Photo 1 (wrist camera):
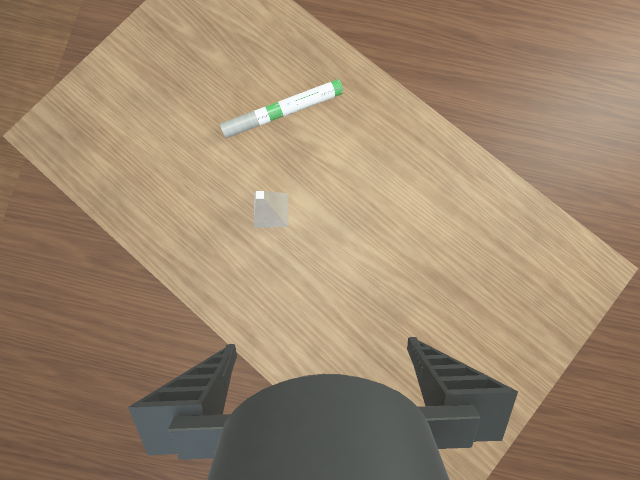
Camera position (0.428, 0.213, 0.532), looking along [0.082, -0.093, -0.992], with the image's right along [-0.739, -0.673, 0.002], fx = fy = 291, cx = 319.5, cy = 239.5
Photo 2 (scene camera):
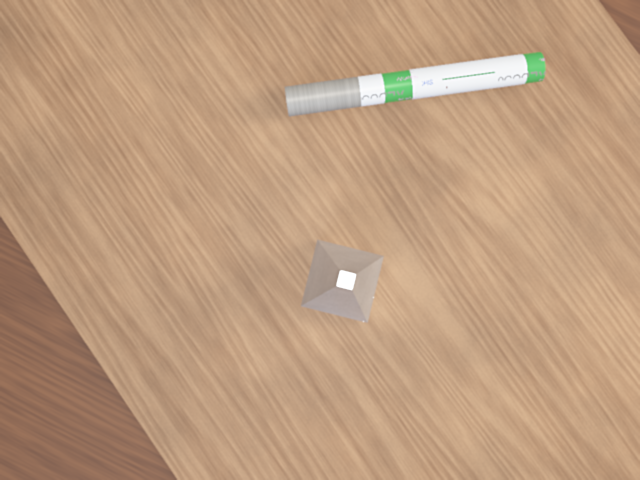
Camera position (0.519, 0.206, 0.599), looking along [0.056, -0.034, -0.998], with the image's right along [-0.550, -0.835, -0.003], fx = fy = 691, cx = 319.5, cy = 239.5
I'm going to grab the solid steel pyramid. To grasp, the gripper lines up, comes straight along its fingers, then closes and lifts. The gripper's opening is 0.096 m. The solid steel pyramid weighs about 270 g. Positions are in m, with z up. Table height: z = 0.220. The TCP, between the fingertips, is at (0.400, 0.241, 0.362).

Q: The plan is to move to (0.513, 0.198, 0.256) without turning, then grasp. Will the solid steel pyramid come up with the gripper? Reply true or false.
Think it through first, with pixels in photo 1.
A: Open fingertips: (215, 207) and (314, 203)
Their height above the table: 0.036 m
Way in: clear.
The fingers overlap it by 0.012 m from their tips.
Width at the pads: 0.019 m
Once gripped, the pads press on it about 15° from head-on.
Weight: about 270 g
Center of mass: (268, 206)
The pads can hold that.
Answer: true

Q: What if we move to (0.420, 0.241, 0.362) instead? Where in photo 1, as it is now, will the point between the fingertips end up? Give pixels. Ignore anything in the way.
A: (295, 321)

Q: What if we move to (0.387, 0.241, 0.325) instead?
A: (336, 347)
